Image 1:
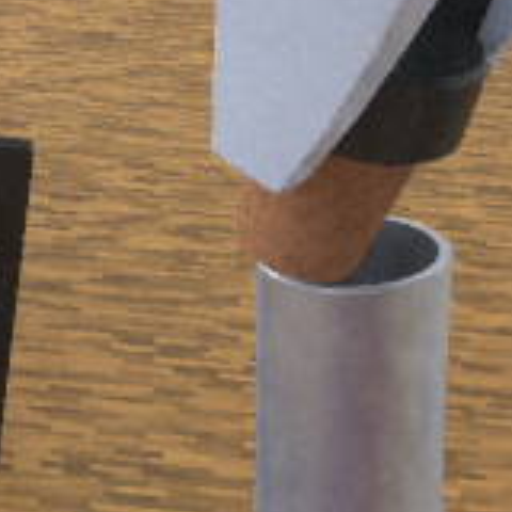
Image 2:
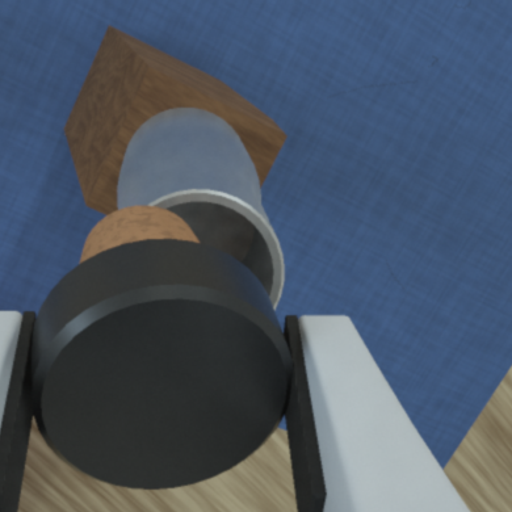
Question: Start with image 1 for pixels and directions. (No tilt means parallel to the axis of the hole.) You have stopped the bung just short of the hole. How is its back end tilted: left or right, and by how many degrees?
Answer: Right, 17°
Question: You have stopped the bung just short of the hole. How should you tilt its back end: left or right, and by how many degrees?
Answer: Left, 17°
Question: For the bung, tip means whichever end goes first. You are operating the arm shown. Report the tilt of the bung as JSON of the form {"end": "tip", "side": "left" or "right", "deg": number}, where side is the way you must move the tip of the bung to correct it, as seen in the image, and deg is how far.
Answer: {"end": "tip", "side": "right", "deg": 17}
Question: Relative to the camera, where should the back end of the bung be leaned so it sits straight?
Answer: Away from the camera
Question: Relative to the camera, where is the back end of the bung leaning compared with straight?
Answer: Toward the camera
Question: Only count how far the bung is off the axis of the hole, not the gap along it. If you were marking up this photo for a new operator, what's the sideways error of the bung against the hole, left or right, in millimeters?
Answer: Left, 7 mm
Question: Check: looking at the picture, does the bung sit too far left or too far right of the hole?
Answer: Too far left
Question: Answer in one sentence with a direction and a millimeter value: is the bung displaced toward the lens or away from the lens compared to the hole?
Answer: It is displaced 5 mm toward the lens.
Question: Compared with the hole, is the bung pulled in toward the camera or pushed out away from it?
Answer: Pulled in
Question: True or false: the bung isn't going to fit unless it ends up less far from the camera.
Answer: False
